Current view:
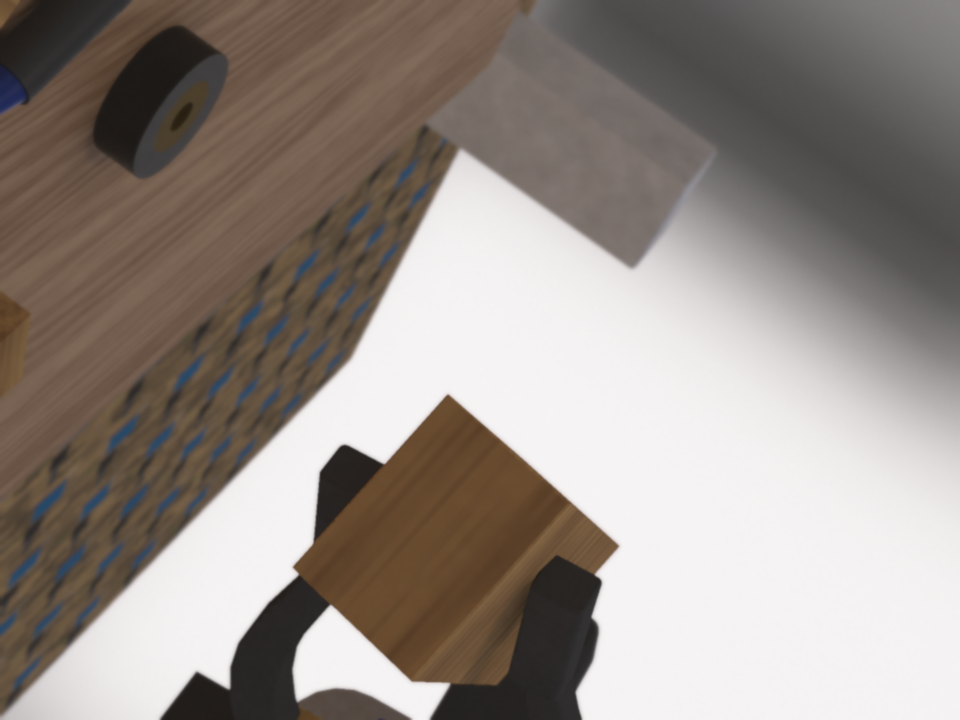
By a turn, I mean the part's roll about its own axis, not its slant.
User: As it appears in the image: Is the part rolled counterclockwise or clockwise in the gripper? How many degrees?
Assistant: 14 deg clockwise
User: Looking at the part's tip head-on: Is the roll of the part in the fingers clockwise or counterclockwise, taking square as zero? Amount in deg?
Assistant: 14 deg clockwise
